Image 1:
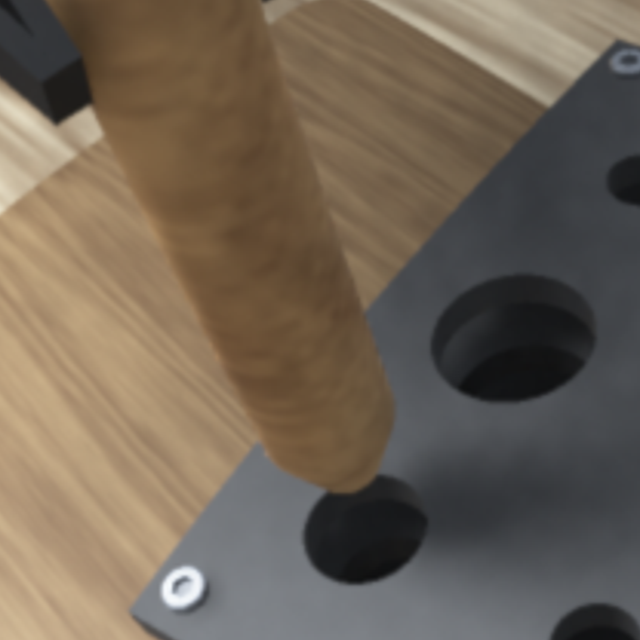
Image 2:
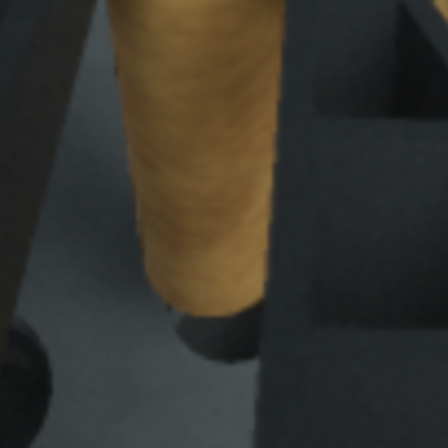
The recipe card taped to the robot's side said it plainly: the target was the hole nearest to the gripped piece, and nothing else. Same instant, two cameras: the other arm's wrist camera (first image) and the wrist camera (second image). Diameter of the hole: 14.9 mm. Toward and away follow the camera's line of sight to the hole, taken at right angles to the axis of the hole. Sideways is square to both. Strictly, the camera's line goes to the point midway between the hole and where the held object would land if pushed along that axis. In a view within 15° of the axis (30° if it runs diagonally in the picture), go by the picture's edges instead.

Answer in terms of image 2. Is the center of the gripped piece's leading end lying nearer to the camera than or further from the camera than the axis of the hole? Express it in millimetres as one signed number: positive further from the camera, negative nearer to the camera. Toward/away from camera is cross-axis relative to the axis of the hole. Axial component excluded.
-1.7

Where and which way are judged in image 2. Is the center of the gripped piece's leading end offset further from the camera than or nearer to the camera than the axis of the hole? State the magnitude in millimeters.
1.7 mm nearer
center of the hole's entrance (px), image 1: [364, 528]
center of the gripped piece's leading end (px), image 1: [347, 464]
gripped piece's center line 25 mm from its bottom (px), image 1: [287, 326]
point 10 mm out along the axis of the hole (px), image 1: [343, 483]
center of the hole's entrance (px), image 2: [233, 298]
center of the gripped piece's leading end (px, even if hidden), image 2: [215, 281]
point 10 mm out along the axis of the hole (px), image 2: [231, 264]
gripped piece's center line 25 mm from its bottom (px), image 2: [209, 180]
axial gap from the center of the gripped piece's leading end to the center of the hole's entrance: 9.8 mm
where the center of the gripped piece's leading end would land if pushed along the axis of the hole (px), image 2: [217, 314]
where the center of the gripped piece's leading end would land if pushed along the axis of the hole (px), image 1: [367, 509]

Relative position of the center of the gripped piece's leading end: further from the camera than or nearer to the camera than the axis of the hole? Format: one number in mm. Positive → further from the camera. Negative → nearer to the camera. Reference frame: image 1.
2.2

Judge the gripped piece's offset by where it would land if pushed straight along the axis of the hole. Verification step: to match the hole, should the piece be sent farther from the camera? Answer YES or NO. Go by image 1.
NO
